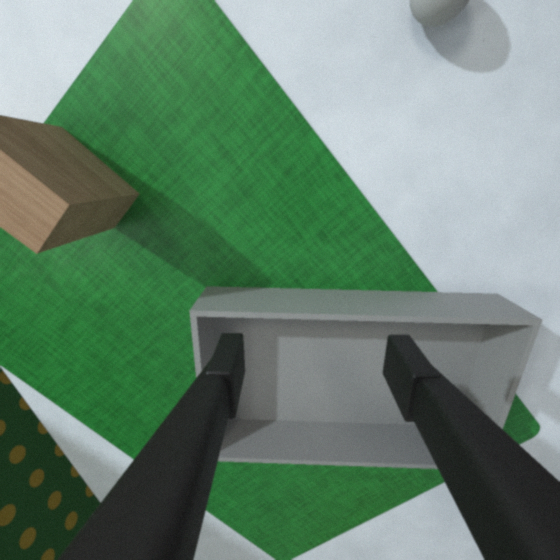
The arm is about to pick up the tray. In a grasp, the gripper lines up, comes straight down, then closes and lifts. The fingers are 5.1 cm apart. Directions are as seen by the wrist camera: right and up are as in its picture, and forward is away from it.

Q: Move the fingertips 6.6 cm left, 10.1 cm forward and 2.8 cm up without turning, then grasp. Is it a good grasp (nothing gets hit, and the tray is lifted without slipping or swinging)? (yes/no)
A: no

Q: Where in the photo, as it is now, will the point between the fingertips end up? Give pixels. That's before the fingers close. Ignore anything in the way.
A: [204, 278]

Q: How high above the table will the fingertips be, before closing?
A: 1.1 cm
